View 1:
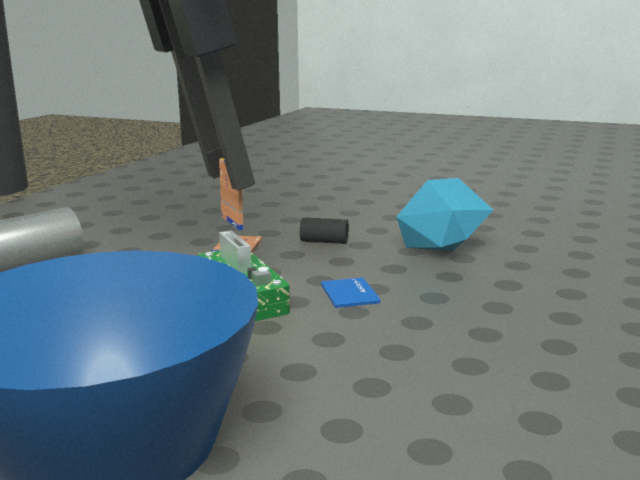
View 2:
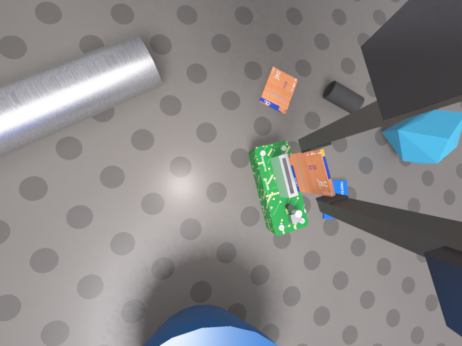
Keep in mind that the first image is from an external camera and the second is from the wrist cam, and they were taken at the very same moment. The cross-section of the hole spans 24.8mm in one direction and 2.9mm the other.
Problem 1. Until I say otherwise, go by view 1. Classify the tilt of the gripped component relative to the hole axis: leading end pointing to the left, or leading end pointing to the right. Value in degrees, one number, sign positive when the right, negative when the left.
-1

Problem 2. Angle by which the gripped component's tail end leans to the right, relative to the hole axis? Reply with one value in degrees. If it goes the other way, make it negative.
1

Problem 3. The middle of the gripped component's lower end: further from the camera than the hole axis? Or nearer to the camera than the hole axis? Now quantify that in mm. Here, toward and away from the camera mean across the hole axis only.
1.4 mm further

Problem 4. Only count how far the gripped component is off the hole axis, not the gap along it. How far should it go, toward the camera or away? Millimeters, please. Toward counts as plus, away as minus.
+1.4 mm

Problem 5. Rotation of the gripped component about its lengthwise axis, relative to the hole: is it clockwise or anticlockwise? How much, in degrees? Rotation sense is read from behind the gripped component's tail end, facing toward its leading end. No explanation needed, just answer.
3° anticlockwise

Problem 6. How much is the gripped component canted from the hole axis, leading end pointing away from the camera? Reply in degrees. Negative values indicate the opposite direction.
3
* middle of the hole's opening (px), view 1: (234, 238)
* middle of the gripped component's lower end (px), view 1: (232, 223)
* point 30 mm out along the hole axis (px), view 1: (231, 183)
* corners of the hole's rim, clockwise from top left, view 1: (224, 232), (229, 232), (245, 245), (239, 246)
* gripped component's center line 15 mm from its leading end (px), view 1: (231, 196)
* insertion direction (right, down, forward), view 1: [0.01, 0.95, 0.32]
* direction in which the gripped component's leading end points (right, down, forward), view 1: [-0.02, 0.93, 0.36]
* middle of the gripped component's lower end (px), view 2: (293, 172)
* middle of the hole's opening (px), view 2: (288, 175)
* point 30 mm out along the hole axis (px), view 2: (315, 173)
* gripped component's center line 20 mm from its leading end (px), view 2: (313, 172)
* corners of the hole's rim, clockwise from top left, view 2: (282, 158), (286, 157), (294, 193), (291, 194)
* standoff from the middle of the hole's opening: 8.1 mm
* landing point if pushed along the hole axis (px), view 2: (287, 173)
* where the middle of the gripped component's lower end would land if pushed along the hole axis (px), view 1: (232, 238)
